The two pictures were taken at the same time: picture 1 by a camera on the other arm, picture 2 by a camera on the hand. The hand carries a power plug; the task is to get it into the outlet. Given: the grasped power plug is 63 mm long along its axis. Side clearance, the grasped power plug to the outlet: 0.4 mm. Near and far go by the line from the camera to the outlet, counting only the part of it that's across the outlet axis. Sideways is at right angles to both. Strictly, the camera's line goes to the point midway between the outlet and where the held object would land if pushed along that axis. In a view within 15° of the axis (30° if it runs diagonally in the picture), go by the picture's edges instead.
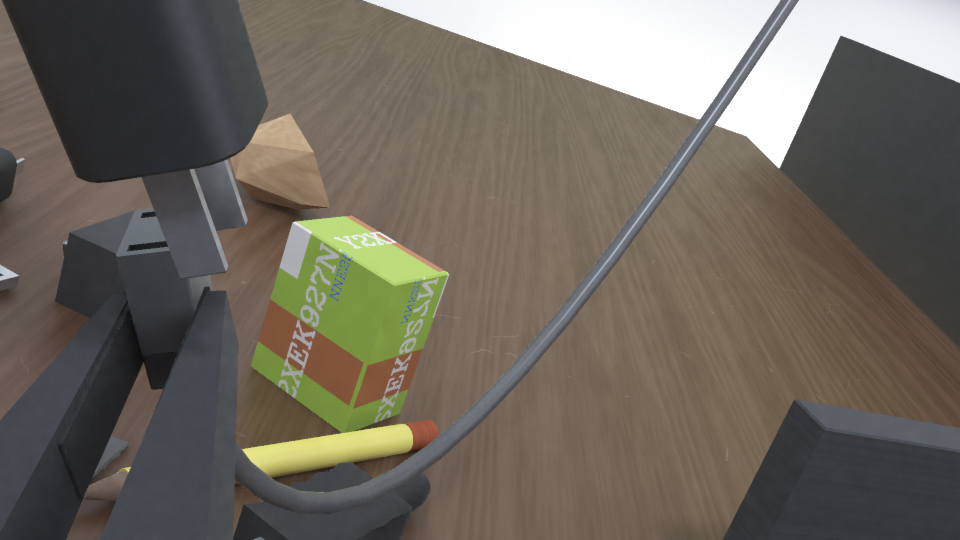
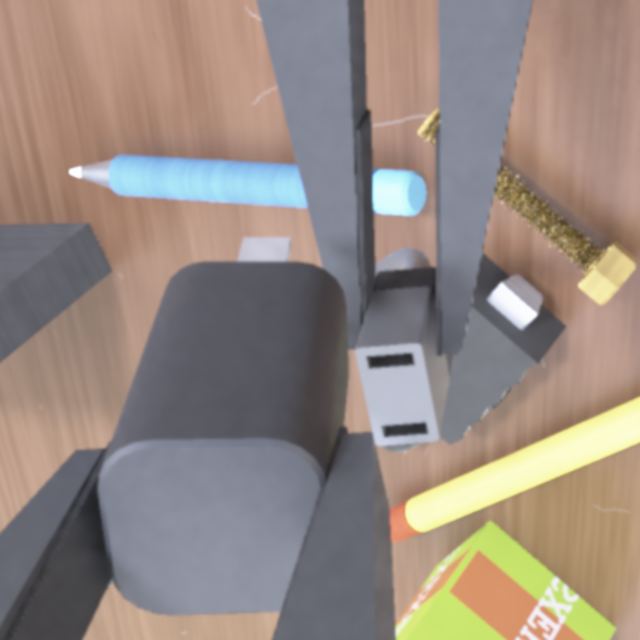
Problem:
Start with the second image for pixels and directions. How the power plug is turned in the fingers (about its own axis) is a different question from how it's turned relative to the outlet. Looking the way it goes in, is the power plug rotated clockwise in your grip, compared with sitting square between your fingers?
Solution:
Yes
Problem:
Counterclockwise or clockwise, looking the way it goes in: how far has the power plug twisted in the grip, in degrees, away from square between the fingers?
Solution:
clockwise, 8 degrees
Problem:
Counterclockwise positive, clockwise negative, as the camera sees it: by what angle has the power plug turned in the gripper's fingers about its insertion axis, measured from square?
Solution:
-8°
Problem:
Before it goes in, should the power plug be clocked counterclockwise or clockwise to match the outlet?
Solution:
counterclockwise
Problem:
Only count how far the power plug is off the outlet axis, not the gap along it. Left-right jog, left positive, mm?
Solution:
-22.2 mm
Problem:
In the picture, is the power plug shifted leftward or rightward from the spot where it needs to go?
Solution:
It's shifted leftward.
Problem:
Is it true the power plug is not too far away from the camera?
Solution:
Yes
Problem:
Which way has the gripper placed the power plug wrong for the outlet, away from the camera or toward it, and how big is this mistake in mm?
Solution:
Toward the camera, 16.6 mm.
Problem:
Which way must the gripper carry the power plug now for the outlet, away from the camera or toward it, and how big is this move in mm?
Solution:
Away from the camera, 16.6 mm.
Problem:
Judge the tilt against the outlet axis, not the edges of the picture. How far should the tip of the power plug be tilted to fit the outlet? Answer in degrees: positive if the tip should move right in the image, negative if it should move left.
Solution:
+5°
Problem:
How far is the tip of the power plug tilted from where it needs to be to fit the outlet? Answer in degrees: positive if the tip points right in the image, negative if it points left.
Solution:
-5°
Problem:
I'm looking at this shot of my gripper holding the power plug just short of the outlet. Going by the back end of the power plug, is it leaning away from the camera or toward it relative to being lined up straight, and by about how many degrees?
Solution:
Toward the camera, 5°
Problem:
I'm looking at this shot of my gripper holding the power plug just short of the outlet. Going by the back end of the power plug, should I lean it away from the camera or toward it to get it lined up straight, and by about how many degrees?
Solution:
Away from the camera, 5°
